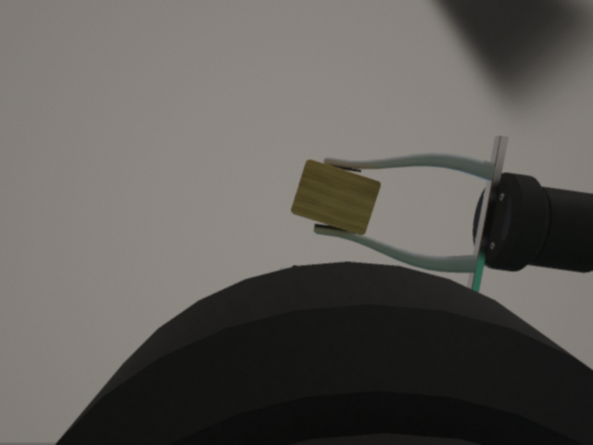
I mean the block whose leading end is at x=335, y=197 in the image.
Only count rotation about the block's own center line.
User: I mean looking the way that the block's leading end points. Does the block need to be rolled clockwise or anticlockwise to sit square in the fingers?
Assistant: Clockwise

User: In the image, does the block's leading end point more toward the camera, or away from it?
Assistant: Toward

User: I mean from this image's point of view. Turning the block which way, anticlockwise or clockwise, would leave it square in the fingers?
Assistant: Anticlockwise
